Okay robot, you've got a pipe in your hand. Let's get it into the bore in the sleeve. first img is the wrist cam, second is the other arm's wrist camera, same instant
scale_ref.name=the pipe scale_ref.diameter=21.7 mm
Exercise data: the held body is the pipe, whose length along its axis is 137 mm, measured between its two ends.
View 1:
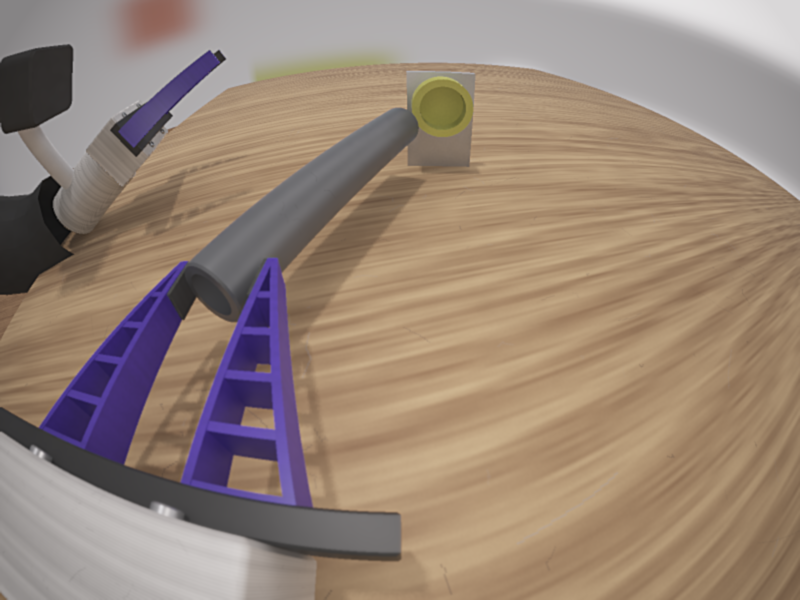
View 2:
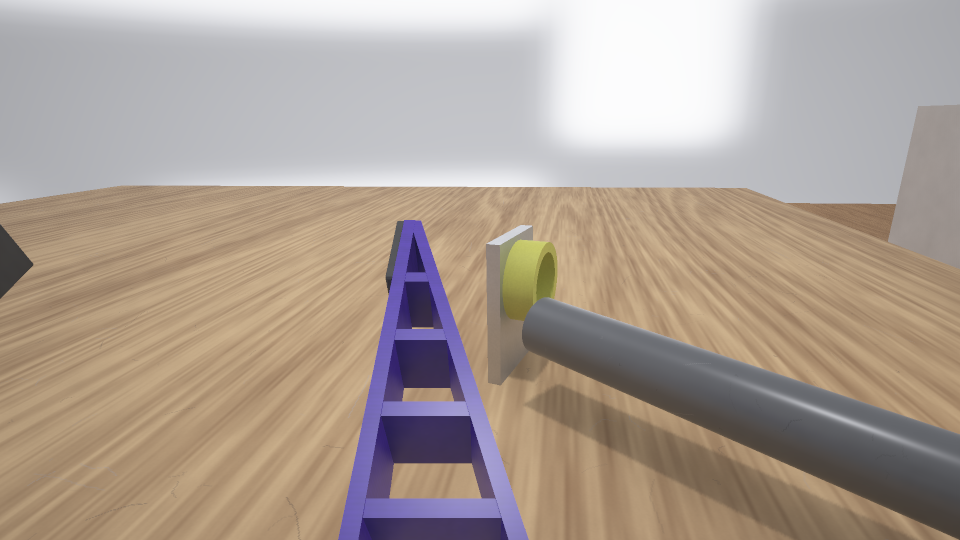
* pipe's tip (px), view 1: [399, 126]
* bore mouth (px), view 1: [443, 108]
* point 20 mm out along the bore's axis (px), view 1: [447, 116]
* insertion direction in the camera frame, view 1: [0.00, -0.68, 0.73]
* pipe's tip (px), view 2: [540, 324]
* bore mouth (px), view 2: [546, 282]
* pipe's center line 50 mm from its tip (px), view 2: [665, 372]
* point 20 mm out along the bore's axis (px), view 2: [593, 288]
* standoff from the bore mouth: 5.6 mm
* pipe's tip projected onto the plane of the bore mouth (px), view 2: [526, 322]
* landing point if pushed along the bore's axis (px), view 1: [400, 123]

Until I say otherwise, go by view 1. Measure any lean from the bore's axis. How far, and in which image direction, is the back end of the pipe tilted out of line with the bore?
21° to the left

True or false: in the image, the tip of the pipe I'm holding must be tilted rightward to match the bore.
False

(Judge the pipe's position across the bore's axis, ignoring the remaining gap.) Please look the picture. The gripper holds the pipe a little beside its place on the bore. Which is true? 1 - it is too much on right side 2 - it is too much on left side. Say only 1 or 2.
2

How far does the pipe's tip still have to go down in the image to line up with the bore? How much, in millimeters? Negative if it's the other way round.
-9.3

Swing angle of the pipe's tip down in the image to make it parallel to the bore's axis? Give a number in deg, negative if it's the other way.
2

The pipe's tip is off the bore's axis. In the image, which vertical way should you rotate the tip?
Down

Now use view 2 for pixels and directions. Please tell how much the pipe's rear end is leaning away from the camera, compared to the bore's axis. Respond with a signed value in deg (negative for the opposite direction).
-19

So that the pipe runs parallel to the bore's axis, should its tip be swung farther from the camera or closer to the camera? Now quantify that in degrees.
closer, 19 degrees
